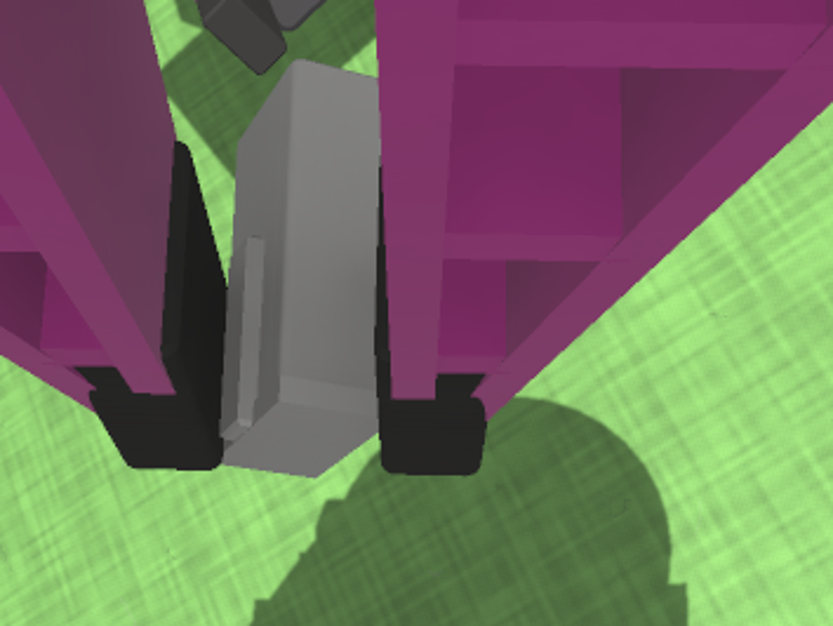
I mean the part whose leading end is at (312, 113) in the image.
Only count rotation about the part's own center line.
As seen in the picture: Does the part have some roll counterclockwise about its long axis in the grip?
No
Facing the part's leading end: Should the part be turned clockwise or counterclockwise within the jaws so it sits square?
Clockwise
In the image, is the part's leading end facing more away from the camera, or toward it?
Away
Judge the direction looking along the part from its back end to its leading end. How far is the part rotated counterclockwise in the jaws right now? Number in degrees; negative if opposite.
-24
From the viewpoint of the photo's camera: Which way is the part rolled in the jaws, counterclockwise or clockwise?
Clockwise
